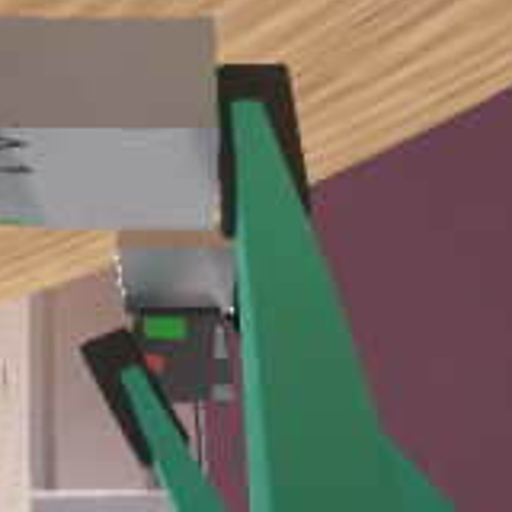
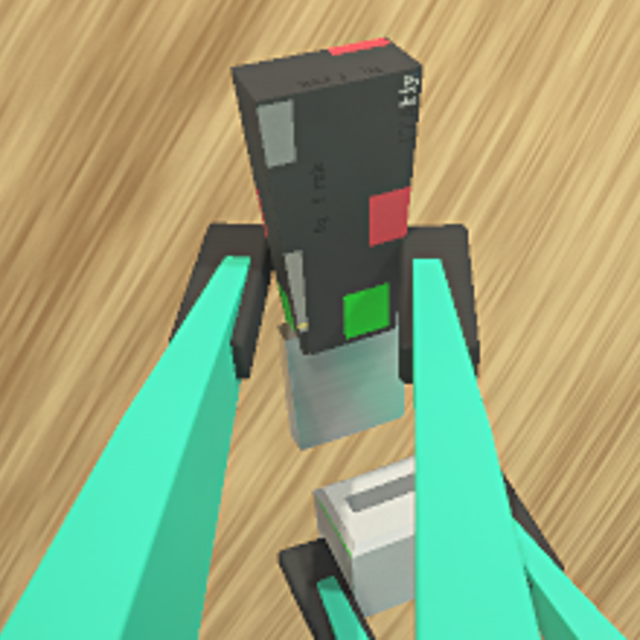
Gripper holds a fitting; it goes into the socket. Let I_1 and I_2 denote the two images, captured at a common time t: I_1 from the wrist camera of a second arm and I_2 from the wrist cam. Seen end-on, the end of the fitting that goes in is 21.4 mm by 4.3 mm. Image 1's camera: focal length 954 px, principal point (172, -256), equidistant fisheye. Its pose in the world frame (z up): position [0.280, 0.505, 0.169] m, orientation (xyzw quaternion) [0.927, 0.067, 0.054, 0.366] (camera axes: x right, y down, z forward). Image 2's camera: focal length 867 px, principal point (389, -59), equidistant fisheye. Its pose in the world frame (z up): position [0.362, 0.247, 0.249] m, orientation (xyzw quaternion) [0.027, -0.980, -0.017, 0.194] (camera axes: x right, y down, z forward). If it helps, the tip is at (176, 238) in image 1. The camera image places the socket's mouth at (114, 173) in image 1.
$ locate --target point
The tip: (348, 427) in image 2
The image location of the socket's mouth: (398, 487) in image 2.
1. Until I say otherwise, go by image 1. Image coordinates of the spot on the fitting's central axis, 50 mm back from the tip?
(179, 342)

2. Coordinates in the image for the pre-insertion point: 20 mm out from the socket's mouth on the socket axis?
(121, 233)

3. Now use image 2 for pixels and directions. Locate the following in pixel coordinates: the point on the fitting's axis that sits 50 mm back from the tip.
(333, 210)

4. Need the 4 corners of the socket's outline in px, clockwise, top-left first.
(344, 497), (439, 462), (450, 476), (353, 513)

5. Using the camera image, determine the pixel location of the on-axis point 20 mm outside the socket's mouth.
(396, 425)

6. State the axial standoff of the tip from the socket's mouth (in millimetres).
23.4 mm

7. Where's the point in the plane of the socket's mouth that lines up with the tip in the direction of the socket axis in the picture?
(354, 500)

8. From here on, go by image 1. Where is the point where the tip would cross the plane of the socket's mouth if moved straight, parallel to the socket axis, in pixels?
(174, 169)

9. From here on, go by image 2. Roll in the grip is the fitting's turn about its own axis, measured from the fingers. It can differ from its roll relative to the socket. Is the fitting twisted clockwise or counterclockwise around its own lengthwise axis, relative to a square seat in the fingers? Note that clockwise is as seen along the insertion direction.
Counterclockwise

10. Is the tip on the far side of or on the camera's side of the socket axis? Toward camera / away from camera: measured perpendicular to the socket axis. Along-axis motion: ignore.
Camera's side

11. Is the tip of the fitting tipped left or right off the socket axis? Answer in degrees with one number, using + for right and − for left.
0

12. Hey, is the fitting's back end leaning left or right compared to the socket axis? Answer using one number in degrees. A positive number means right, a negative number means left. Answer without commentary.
0

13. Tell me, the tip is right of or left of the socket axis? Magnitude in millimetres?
Left, 8.9 mm
